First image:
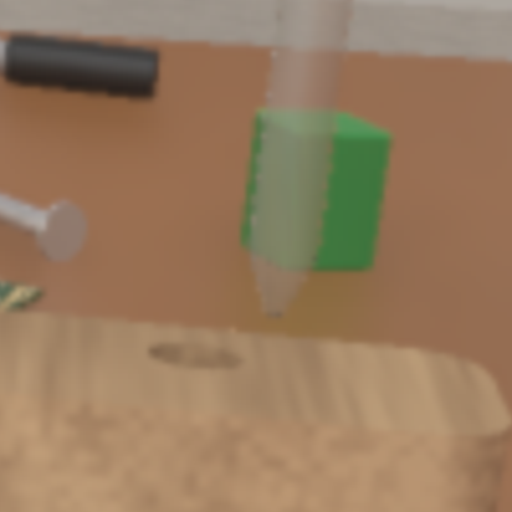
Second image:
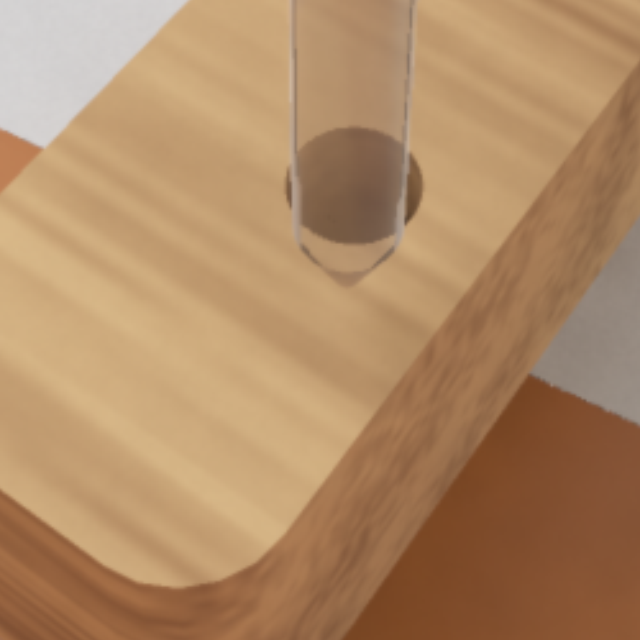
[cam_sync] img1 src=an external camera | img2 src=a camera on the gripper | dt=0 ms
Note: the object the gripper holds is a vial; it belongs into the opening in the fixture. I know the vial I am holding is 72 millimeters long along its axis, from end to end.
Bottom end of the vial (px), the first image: [274, 314]
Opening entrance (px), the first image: [195, 355]
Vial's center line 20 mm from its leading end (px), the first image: [295, 151]
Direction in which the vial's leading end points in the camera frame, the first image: [-0.10, 0.89, 0.45]
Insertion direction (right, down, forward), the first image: [-0.10, 0.89, 0.45]
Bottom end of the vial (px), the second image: [347, 275]
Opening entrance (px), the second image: [354, 184]
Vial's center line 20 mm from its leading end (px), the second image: [350, 130]
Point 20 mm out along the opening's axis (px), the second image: [357, 41]
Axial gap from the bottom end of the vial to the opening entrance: 4.6 mm
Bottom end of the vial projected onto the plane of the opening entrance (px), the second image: [346, 304]
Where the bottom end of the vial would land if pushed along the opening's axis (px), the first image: [270, 350]
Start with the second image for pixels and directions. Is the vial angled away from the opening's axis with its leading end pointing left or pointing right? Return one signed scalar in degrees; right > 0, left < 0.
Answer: 0
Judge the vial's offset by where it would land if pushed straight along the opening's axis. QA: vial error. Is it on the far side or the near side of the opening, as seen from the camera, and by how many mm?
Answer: Near side, 11.4 mm
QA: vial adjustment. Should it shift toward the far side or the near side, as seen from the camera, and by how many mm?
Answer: Far side, 11.4 mm
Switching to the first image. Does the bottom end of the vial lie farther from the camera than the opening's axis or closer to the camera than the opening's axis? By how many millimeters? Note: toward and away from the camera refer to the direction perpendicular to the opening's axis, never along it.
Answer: 6.9 mm farther
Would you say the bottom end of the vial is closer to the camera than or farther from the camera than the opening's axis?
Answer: Farther
